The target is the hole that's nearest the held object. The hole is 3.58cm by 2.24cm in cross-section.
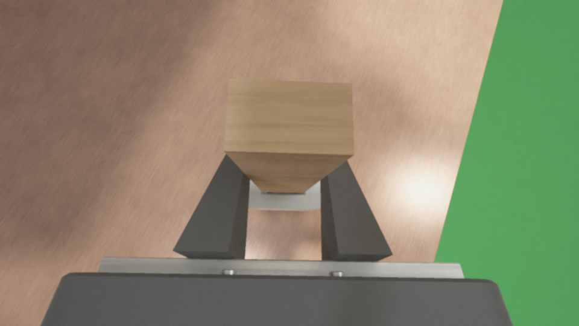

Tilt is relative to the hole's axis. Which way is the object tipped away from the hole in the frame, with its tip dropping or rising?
rising
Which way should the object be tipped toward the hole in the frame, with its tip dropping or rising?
dropping
